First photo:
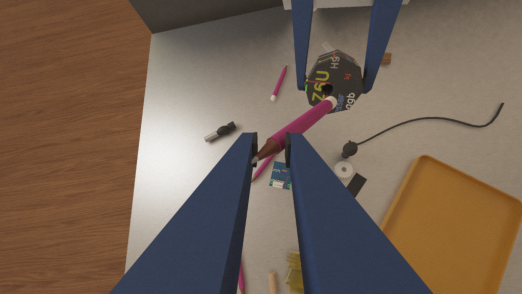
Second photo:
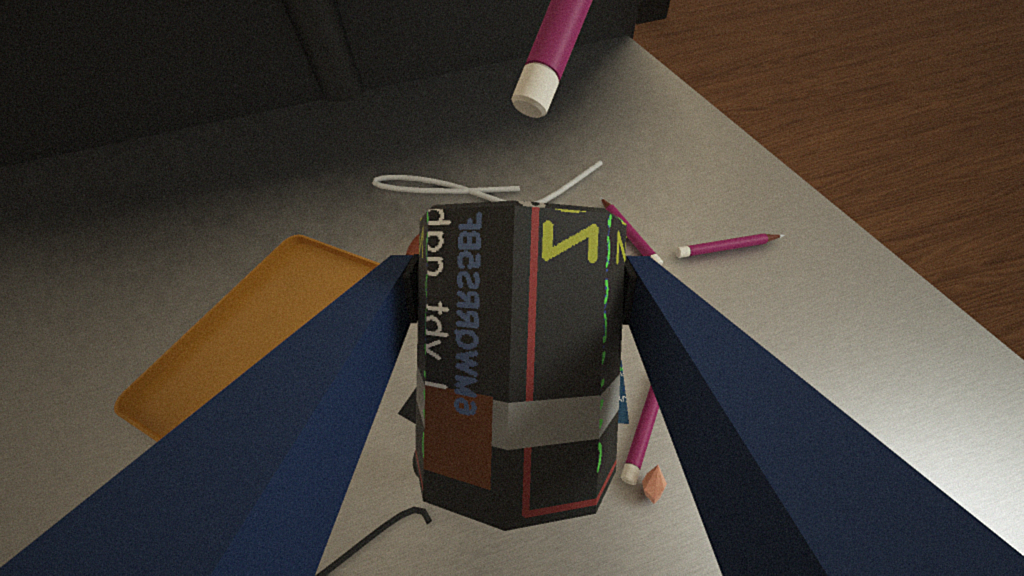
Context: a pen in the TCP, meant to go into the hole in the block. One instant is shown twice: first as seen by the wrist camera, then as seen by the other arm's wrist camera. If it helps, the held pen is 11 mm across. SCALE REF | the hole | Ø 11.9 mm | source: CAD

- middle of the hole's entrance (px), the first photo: (327, 89)
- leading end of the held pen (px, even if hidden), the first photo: (331, 102)
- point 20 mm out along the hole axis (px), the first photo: (327, 95)
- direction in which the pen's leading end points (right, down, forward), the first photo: [0.61, -0.43, 0.67]
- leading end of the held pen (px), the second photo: (527, 109)
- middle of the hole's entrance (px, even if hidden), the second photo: (538, 219)
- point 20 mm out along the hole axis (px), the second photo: (541, 148)
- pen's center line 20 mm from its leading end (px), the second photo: (553, 44)
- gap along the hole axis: 0.0320 m
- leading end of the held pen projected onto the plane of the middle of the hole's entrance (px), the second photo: (524, 219)
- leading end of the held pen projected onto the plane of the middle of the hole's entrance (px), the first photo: (331, 92)
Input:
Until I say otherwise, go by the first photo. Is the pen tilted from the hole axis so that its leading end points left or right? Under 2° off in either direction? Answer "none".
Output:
right
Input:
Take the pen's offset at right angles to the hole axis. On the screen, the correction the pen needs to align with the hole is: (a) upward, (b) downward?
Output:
(a) upward
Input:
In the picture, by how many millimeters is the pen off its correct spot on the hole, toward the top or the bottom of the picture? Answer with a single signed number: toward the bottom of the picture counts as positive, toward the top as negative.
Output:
+2.4 mm
